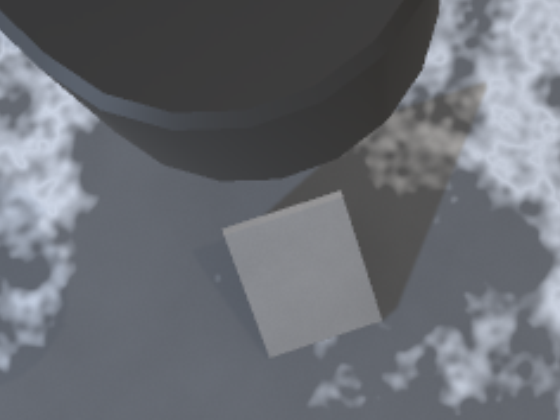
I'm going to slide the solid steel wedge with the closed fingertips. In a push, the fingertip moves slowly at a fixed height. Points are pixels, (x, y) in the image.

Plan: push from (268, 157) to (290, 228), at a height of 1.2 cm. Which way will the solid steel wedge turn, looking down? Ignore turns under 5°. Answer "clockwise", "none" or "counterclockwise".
none
